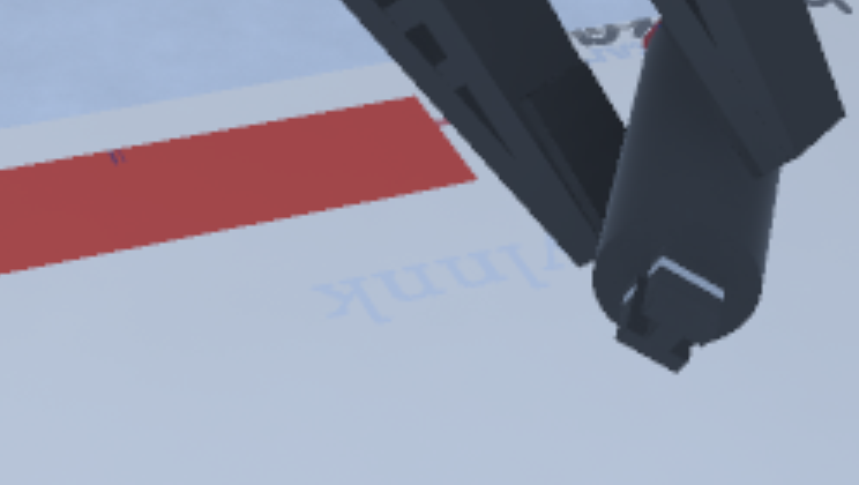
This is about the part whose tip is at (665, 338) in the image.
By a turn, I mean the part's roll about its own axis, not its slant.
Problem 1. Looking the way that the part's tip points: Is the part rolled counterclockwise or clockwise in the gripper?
Clockwise
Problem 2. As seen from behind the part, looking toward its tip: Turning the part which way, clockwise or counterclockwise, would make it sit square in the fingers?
Counterclockwise
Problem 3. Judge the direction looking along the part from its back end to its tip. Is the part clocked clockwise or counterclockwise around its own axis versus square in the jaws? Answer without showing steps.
Clockwise
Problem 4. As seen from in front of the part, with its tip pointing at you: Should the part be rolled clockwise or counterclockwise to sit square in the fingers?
Clockwise
